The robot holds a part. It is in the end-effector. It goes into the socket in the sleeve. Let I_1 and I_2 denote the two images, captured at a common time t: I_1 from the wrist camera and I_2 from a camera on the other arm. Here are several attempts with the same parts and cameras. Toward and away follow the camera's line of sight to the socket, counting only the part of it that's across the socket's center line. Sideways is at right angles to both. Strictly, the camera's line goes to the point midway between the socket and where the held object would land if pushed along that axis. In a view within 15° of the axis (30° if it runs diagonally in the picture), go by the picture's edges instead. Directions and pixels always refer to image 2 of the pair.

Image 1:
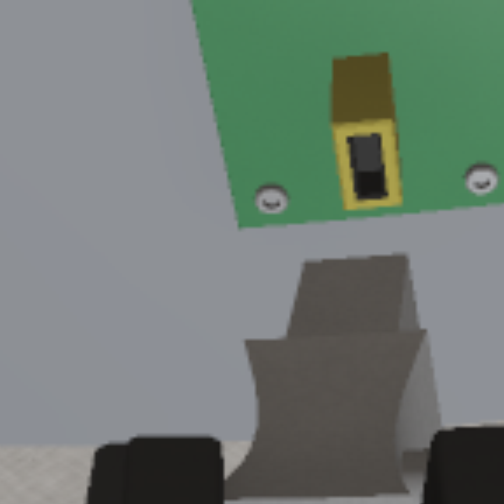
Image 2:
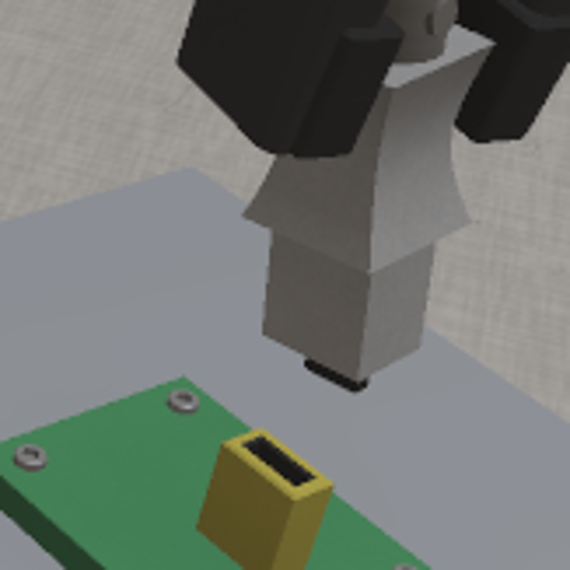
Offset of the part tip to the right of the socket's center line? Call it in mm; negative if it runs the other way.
+3
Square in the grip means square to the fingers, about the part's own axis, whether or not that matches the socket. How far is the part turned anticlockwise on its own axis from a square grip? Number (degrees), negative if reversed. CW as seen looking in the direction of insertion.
+11
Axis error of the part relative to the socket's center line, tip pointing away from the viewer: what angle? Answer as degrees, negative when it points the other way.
0
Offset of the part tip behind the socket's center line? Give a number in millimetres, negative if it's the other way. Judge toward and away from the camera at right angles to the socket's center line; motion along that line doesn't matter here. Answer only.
-3
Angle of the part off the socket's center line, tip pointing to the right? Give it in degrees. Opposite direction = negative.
+10

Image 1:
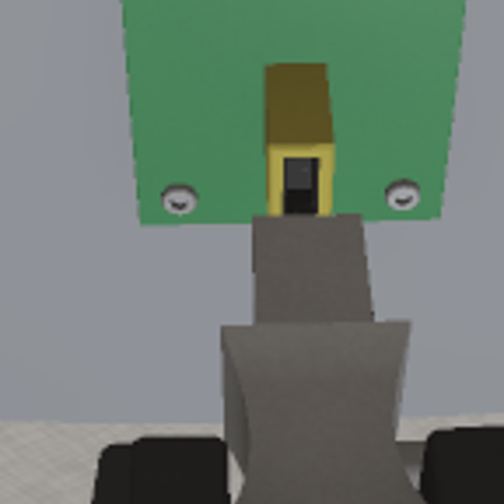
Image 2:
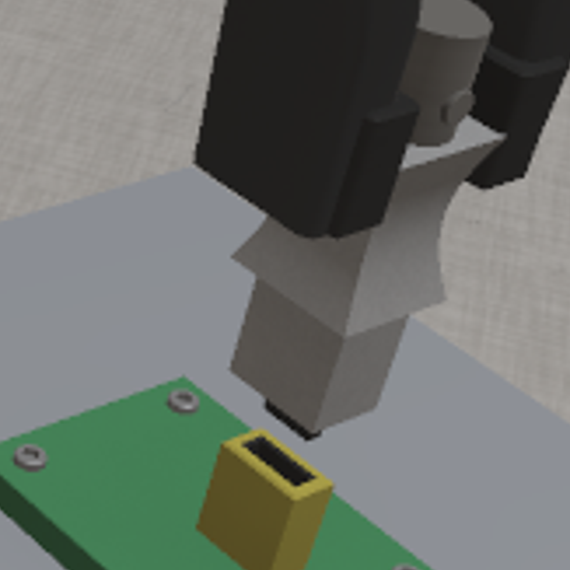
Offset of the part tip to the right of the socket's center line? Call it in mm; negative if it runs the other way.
0
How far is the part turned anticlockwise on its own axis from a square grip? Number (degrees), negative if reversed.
0
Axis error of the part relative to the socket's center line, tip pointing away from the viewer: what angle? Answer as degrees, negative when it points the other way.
0
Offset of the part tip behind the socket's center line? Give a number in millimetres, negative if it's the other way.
0
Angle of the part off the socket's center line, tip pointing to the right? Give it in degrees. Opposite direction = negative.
0

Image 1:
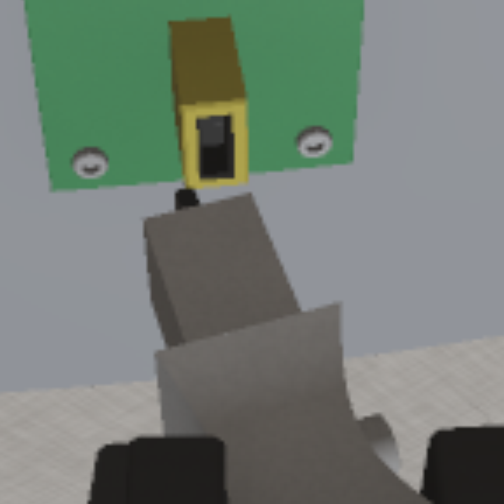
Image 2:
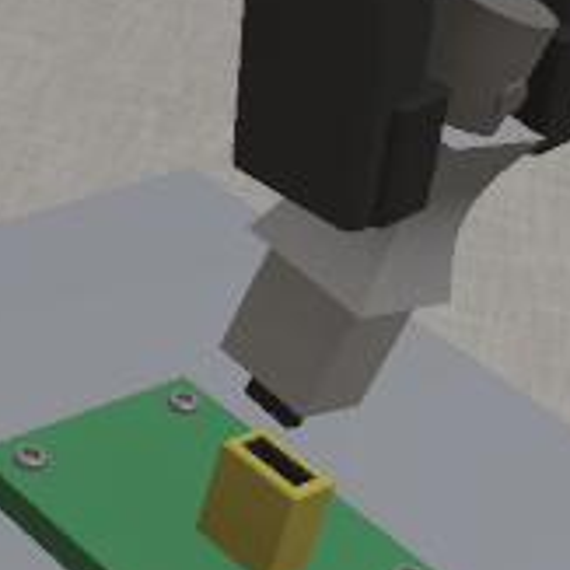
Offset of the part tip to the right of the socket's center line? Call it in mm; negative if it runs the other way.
-3
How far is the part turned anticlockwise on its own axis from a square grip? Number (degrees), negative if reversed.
0
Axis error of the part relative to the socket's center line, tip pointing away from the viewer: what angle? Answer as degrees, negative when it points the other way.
-6
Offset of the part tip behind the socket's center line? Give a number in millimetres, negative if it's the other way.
-3
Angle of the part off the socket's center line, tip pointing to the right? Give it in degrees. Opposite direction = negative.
-9

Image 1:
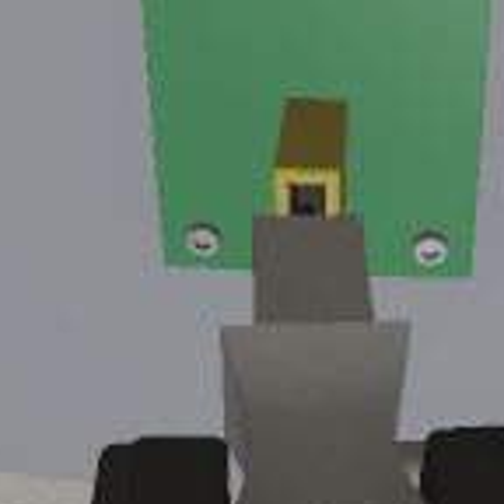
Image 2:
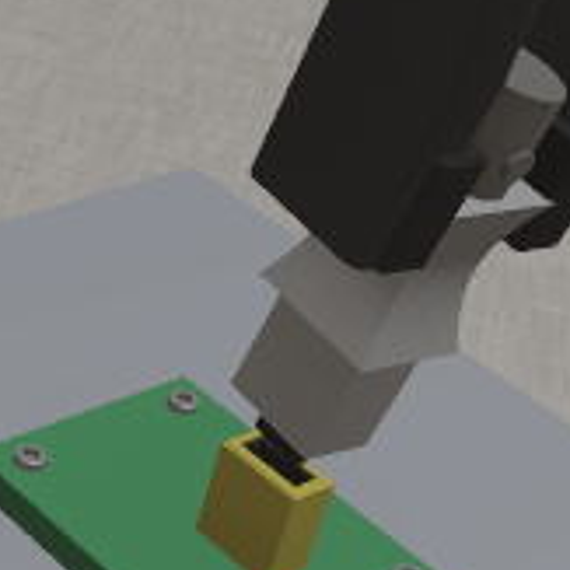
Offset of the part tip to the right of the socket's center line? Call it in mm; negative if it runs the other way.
-1
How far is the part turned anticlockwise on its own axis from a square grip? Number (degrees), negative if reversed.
0
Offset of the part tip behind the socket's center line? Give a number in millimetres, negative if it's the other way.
0
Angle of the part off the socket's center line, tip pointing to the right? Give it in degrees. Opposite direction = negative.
-11

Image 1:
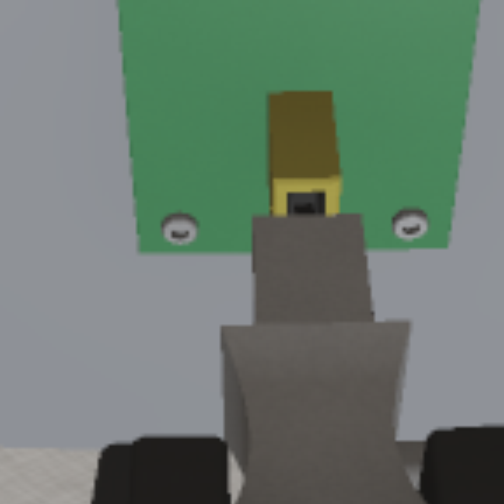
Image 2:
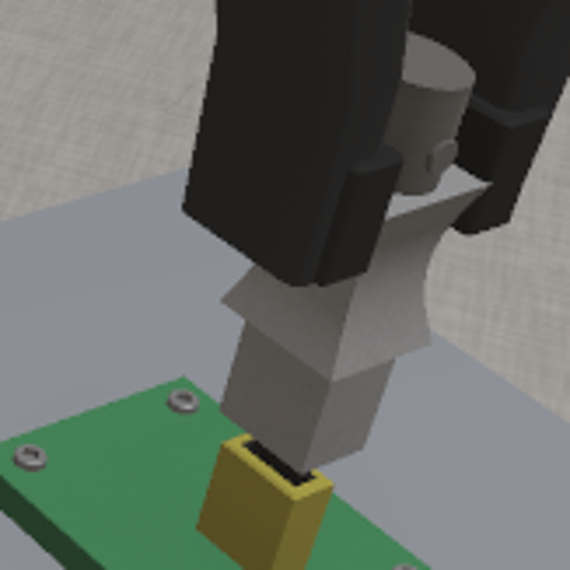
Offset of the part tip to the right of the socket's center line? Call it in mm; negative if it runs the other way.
0
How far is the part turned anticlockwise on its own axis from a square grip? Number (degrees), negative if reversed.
0
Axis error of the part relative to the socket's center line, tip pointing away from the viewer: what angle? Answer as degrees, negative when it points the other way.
0
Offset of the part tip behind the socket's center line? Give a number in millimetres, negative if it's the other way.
0
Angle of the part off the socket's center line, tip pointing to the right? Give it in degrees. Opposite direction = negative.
0

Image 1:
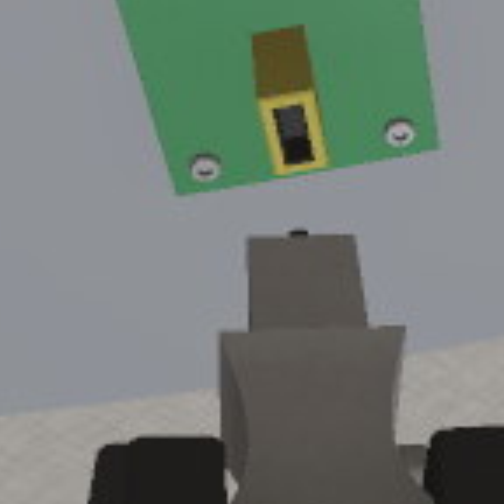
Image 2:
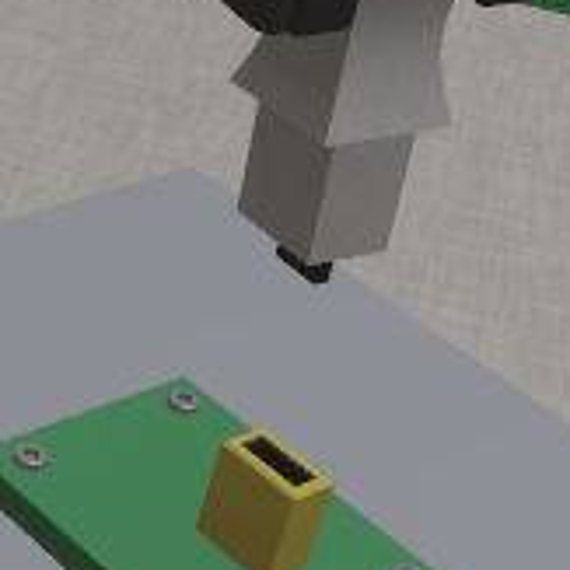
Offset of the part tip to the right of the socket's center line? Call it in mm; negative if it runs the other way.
-4
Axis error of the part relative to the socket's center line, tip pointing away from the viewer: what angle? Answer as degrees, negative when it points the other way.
-3
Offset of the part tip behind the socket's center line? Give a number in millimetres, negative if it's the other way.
+2
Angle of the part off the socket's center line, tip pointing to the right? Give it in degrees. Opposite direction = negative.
+4
